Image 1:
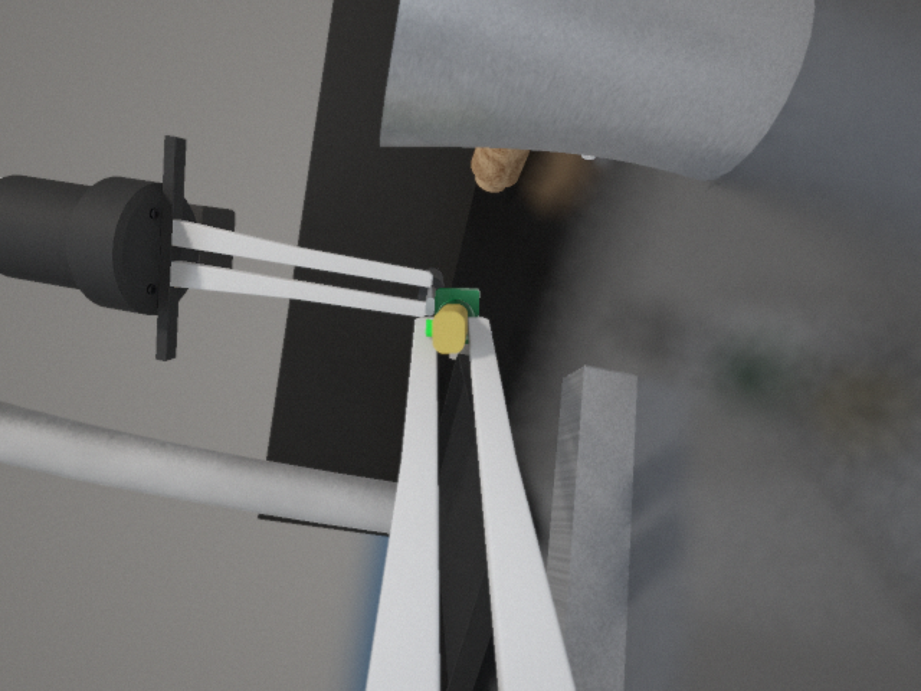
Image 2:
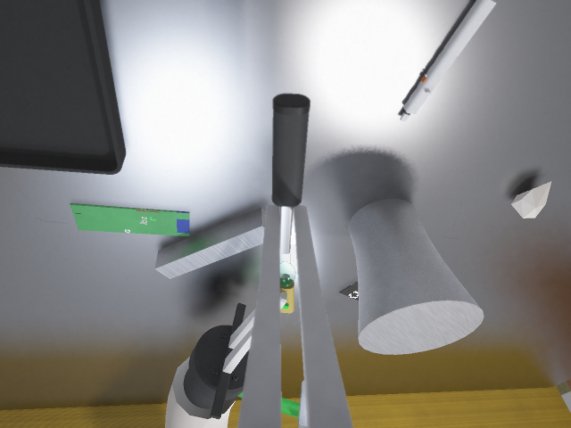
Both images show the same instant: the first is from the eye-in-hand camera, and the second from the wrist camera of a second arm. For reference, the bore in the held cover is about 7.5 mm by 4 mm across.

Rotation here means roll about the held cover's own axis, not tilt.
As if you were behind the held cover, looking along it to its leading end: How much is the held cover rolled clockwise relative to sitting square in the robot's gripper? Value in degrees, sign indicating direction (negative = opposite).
0

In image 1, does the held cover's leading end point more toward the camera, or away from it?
away
